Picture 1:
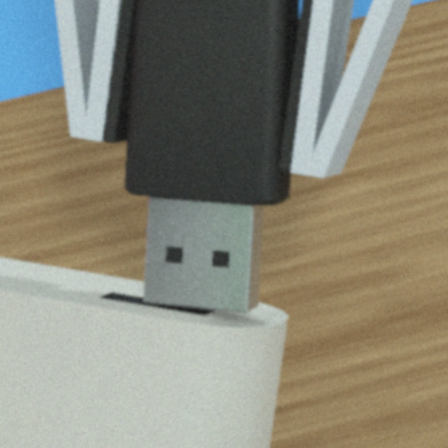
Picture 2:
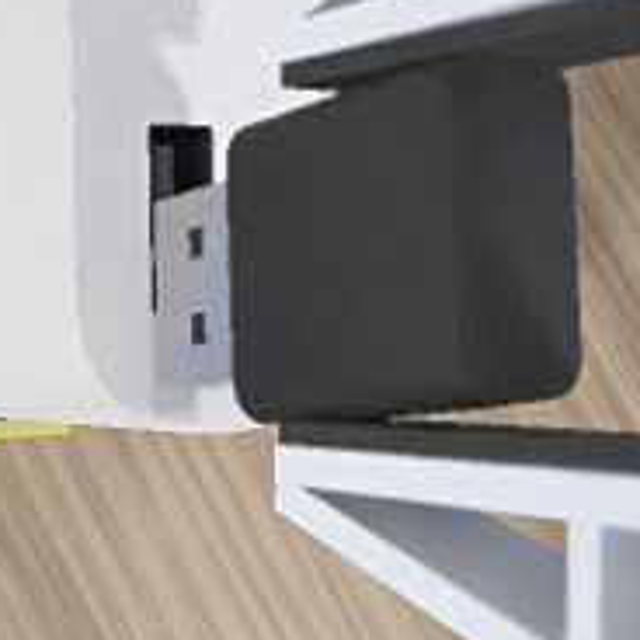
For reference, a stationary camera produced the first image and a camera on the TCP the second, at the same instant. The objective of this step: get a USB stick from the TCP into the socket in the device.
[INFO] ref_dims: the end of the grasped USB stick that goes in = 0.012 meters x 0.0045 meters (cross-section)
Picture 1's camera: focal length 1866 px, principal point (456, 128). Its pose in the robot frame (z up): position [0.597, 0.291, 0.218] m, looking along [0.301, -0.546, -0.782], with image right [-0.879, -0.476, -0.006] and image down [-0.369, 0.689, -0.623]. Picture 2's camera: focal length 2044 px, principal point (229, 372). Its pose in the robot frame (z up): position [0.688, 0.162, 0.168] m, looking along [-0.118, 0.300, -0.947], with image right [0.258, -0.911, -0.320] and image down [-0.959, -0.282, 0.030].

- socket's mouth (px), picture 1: (157, 303)
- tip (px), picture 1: (200, 305)
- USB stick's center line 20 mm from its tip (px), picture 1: (211, 125)
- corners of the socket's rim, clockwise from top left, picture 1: (97, 297), (111, 291), (216, 309), (204, 316)
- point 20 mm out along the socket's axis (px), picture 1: (182, 125)
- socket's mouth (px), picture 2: (182, 219)
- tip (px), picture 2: (185, 296)
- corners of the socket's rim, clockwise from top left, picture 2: (148, 122), (213, 125), (216, 314), (151, 315)
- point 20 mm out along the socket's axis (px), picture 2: (352, 201)
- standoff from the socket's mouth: 1 mm
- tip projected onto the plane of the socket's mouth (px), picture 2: (181, 296)
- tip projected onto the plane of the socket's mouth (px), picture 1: (200, 311)
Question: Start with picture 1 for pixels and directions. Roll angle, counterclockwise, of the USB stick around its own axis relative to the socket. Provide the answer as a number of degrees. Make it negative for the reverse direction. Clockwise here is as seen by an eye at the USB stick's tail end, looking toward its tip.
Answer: -2
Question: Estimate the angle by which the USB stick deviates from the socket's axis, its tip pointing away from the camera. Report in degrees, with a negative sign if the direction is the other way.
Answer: -1
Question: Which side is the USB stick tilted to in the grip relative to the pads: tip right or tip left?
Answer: right
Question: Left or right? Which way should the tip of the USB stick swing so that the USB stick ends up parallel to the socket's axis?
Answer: left
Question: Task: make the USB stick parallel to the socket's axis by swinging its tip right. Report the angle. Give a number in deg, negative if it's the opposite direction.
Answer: -5
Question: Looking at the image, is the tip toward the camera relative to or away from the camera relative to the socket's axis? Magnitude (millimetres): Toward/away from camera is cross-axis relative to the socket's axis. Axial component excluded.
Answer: toward, 1 mm
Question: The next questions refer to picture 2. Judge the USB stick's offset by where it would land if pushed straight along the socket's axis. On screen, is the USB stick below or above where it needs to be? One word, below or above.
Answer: below
